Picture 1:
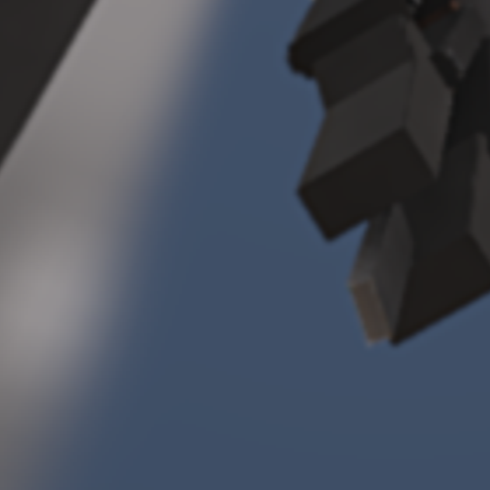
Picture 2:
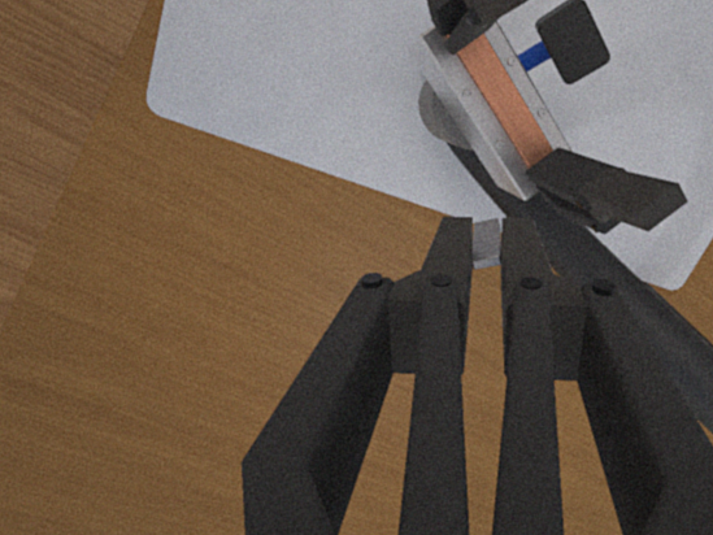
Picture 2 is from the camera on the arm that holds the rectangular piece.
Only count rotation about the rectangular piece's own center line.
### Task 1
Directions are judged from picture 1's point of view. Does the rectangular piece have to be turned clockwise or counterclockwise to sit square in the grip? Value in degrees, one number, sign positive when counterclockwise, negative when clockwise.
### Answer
14

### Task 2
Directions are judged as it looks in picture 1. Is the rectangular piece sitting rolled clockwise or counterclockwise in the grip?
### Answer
Clockwise

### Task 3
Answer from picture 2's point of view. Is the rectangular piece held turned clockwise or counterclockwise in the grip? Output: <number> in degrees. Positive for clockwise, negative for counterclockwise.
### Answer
-14
